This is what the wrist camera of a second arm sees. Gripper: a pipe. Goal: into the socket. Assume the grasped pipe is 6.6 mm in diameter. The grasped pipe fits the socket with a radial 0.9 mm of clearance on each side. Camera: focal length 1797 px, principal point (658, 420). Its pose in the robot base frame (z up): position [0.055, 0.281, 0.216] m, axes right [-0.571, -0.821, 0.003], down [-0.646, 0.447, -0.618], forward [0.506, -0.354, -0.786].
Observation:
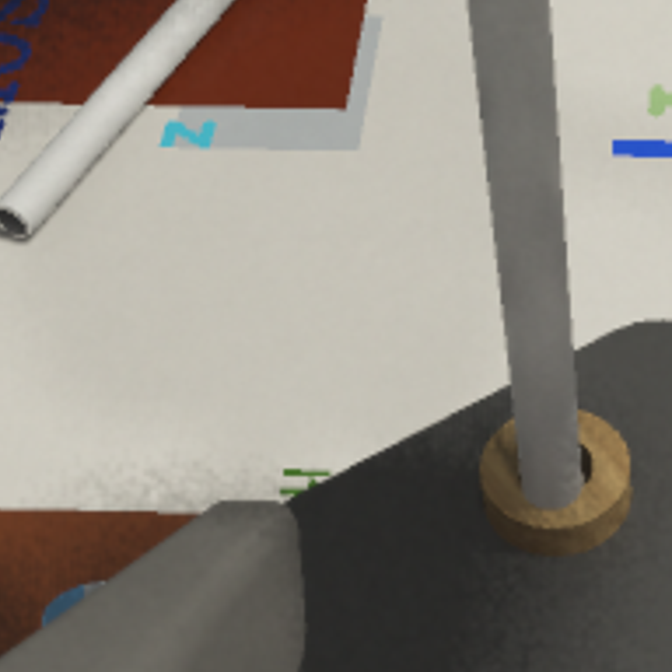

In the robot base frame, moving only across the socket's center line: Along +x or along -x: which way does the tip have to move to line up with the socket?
+x
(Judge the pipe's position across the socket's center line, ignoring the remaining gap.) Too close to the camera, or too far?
Too close.
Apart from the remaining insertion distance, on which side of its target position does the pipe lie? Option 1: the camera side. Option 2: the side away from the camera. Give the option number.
1
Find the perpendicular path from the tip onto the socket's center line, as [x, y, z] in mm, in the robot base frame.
[2.1, -1.7, 0.0]
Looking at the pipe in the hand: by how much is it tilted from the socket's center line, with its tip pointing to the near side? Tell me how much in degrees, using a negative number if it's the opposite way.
-1
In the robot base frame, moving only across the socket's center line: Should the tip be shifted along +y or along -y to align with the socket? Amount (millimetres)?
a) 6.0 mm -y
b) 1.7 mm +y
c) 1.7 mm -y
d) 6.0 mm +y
c
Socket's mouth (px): (555, 466)
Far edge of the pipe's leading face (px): (550, 460)
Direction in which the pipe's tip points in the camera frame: [0.01, 0.61, 0.79]
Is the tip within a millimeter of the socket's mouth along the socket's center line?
Yes
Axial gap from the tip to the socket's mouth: 0.2 mm
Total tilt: 1°
